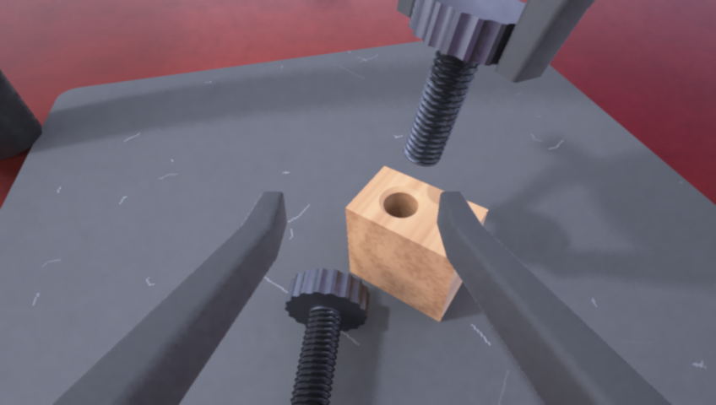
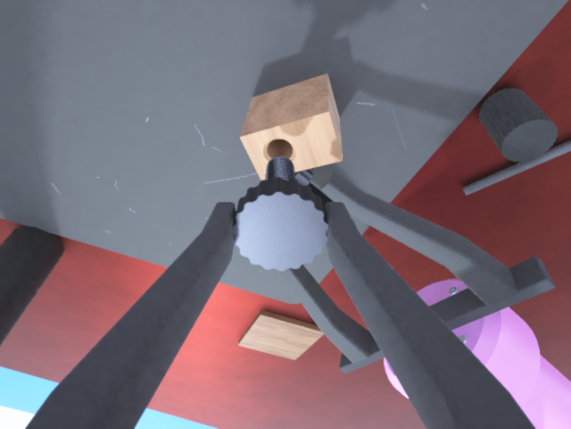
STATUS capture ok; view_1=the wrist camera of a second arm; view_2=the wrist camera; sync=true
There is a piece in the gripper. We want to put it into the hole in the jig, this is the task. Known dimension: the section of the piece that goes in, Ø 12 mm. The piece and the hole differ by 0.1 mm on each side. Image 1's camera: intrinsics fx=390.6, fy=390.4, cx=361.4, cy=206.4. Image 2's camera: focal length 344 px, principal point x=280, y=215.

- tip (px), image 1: x=421, y=155
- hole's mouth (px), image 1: x=401, y=201
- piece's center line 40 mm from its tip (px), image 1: x=470, y=24
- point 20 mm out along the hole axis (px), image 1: x=404, y=157
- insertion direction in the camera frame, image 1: [0.02, 0.67, 0.74]
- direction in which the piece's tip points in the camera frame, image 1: [-0.19, 0.70, 0.69]
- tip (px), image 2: x=280, y=168
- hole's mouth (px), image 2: x=279, y=152
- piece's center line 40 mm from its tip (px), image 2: x=280, y=223
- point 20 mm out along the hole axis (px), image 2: x=275, y=179
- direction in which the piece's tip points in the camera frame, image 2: [0.00, -0.54, 0.84]
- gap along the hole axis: 20 mm
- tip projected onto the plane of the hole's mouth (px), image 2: x=283, y=142
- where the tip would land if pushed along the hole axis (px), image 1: x=415, y=198

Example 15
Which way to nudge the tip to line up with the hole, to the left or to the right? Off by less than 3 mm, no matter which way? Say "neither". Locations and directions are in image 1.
left

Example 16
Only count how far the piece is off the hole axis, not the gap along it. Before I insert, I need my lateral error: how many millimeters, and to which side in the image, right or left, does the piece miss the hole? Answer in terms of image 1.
5 mm, right

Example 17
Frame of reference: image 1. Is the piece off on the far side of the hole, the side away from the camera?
Yes

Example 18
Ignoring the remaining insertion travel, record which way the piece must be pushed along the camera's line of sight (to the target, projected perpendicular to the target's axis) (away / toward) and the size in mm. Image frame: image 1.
Toward, 2 mm

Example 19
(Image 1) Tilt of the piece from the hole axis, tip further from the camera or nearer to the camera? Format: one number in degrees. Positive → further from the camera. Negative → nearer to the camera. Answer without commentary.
-5

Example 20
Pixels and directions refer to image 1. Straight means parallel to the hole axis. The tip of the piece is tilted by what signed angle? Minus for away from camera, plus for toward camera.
+5°

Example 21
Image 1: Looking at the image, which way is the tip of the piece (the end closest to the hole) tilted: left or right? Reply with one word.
left

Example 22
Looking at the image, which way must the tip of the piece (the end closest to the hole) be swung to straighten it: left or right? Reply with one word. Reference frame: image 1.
right
